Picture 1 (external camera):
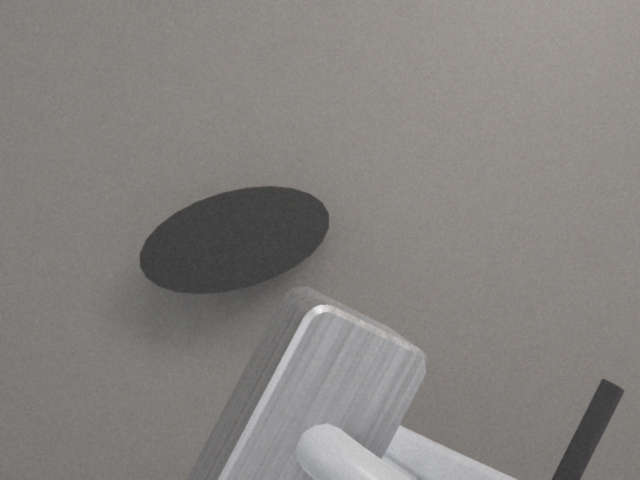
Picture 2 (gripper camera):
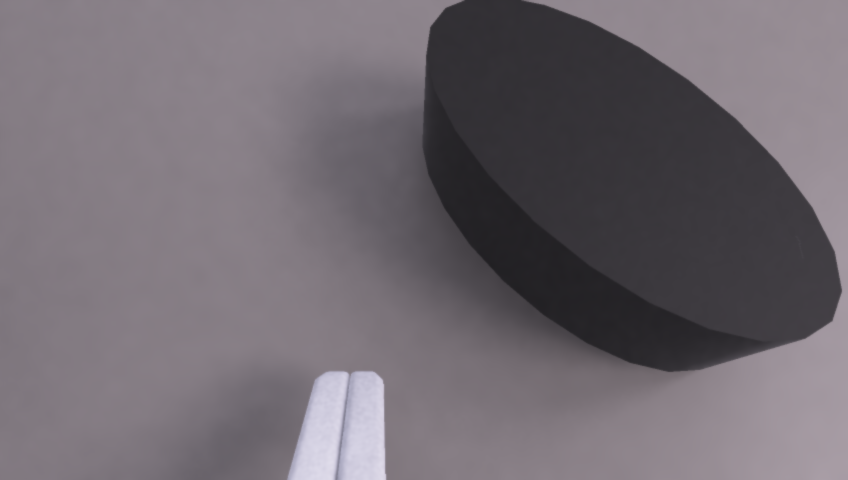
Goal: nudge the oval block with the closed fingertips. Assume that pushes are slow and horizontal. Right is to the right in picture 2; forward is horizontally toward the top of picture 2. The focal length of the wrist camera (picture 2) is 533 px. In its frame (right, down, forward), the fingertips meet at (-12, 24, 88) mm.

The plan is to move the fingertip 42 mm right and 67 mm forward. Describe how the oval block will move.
It slides, and turns clockwise by about 50° (seen from above).

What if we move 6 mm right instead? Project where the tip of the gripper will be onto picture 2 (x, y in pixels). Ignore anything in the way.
(387, 384)

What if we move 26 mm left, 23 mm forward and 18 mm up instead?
(174, 209)

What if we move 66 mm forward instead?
(366, 64)

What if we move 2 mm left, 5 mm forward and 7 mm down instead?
(342, 359)
